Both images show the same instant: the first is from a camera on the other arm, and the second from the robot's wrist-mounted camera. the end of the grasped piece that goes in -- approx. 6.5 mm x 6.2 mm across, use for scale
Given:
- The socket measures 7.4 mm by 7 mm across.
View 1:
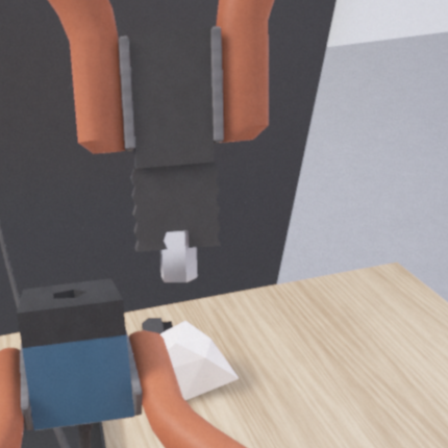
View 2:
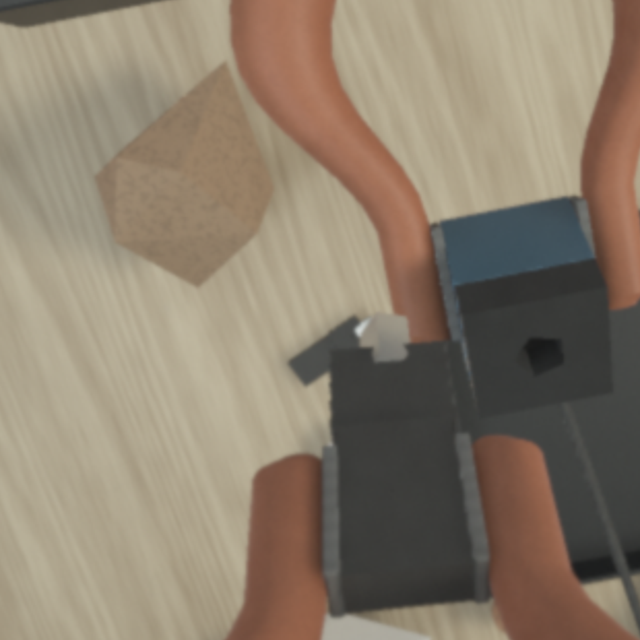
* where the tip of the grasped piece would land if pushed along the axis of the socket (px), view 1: (179, 296)
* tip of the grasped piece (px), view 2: (386, 330)
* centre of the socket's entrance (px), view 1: (68, 294)
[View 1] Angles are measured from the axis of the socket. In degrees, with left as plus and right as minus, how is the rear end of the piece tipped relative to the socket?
-2°
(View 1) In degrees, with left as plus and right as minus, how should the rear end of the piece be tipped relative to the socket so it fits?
+2°
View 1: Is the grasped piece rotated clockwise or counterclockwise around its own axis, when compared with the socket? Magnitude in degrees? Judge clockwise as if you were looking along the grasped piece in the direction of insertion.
clockwise, 7°
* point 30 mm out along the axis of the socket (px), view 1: (49, 142)
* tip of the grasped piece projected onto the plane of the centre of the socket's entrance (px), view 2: (384, 314)
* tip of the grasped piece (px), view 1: (178, 278)
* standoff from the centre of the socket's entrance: 0.0033 m
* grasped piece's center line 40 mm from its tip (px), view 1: (167, 38)
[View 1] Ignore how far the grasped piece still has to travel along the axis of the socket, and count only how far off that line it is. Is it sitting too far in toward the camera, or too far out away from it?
Too far in toward the camera
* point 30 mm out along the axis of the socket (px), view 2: (594, 522)
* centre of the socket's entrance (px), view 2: (540, 355)
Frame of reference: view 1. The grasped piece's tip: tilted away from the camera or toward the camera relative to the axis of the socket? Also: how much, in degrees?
0°
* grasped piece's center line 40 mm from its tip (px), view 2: (408, 586)
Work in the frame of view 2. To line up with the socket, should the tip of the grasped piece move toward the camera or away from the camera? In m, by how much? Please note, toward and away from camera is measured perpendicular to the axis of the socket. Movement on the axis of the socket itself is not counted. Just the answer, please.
away, 0.0132 m
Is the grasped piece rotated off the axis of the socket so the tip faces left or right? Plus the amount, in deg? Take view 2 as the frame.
right, 2°
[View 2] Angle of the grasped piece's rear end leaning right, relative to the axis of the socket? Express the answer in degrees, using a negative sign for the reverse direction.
-2
